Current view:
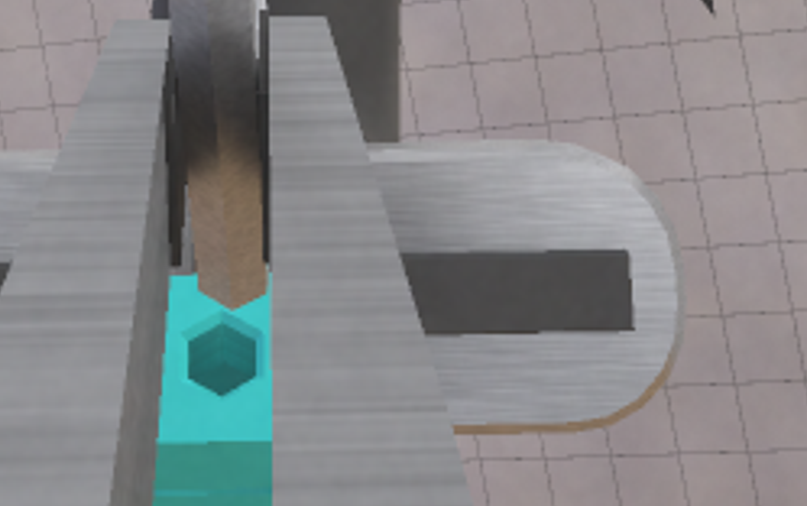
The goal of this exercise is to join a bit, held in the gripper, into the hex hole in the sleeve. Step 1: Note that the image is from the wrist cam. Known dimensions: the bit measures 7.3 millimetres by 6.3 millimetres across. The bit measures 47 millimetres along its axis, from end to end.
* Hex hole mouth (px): (221, 354)
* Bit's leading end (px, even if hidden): (234, 276)
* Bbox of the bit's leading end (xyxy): [204, 246, 264, 306]
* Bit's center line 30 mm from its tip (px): (219, 82)
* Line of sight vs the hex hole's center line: 29°
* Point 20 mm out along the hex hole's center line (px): (213, 244)
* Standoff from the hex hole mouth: 19.5 mm
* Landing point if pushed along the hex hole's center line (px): (240, 383)
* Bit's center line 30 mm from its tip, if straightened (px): (222, 78)

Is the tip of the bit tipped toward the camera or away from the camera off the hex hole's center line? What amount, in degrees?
Away, 1°

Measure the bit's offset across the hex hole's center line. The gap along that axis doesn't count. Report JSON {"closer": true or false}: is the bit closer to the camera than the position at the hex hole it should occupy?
{"closer": true}
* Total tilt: 1°
